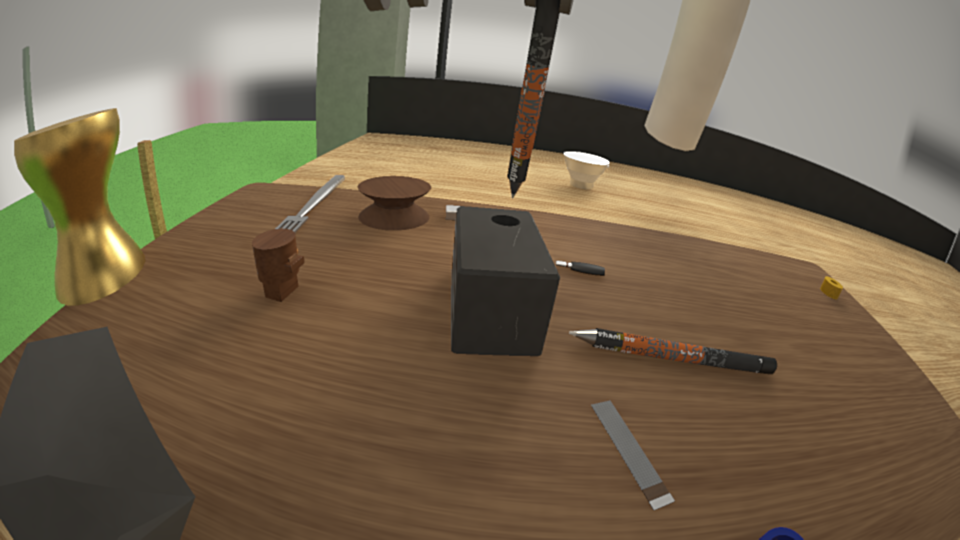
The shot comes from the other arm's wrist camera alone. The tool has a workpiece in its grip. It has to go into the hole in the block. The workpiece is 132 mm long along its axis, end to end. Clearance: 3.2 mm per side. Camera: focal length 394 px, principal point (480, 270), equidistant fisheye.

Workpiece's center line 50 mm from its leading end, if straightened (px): (524, 108)
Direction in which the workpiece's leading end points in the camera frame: [-0.10, 0.66, 0.75]
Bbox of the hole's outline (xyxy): [490, 214, 520, 226]
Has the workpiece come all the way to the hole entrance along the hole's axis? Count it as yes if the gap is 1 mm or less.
No
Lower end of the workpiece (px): (512, 197)
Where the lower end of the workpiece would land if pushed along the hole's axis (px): (509, 220)
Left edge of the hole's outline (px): (491, 218)
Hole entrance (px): (505, 220)
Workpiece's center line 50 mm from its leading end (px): (528, 117)
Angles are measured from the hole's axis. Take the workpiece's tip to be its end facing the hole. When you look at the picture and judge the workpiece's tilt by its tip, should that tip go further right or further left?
The tip should go further right.
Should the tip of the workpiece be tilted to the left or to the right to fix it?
The tip should be tilted to the right.
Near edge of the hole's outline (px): (504, 225)
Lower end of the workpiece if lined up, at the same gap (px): (508, 197)
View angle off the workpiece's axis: 53 deg
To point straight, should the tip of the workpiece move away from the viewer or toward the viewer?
toward
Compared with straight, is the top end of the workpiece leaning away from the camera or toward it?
Toward
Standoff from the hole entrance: 13.8 mm
